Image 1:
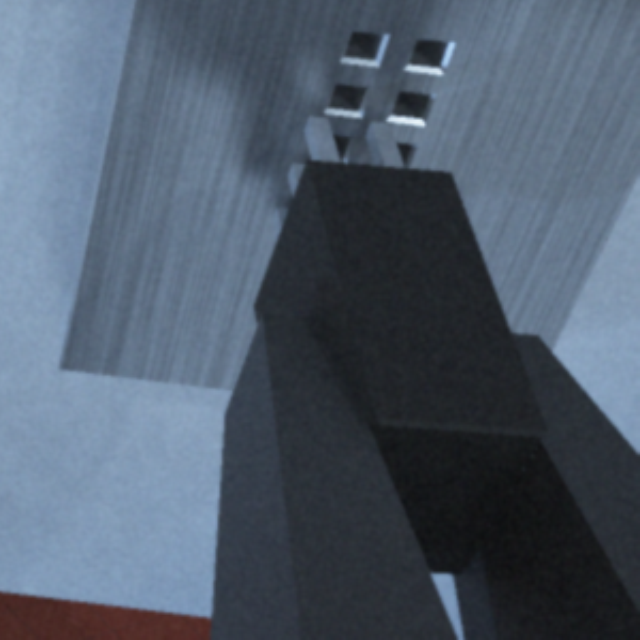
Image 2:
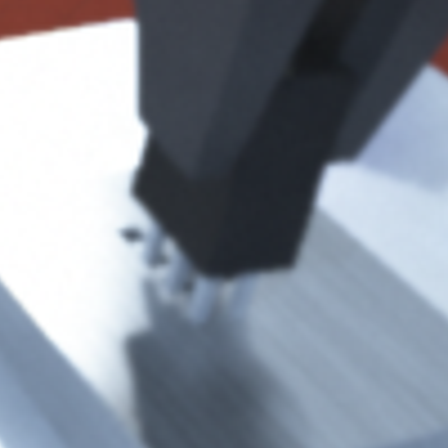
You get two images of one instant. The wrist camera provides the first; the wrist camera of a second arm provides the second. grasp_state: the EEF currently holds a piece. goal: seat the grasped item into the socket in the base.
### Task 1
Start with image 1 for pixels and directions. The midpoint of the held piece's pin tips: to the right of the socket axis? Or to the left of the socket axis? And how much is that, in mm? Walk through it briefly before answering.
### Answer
Leading end at (329, 173), socket at (379, 104)
Gap along the axis ≈ 0.7 mm
Pushed straight in, it lands at (328, 168)
Its miss has a component of 63.6 px to the left
Scale that way ≈ 12.71 px/mm
Offset = 63.6 / 12.71 = 5.0 mm
=> 5.0 mm left
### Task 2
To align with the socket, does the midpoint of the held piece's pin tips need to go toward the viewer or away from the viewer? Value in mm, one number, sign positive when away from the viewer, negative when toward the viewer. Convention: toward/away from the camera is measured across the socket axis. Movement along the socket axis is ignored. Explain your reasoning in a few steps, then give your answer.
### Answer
Image 1: leading end at (329, 173), socket at (379, 104)
Image 2: leading end at (192, 287), socket at (175, 254)
Let g be the gap along the axis, d the offset away from image 1's camera, and s the offset to the right in image 1
s ≈ -5.0 mm
In image 1 it looks 4.6 mm out along the axis: 0.62 g + 0.79 d + 0.03 s = 4.6
In image 2 it looks -3.3 mm out along the axis: 0.83 g - 0.27 d + 0.48 s = -3.3
Solving: g = 0.7 mm, d = 5.5 mm
=> -5.5
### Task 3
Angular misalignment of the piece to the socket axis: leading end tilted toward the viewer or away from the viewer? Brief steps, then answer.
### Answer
If it were straight, the piece would be seen about 40° from end-on
It's seen about 45° from end-on
Its tail end leans 45 - 40 = 5° away from the viewer, so its leading end points toward the viewer
=> toward
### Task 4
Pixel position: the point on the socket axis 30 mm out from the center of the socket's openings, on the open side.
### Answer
(448, 386)
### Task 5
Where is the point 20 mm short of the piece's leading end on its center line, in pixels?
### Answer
(382, 362)
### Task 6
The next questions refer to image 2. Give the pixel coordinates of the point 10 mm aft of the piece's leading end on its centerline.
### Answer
(214, 213)
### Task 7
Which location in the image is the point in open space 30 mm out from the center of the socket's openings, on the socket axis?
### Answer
(213, 22)
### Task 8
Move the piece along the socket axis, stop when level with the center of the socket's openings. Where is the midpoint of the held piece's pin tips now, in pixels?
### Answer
(191, 293)
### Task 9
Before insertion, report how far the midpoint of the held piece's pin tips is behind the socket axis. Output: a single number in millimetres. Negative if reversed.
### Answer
-7.0
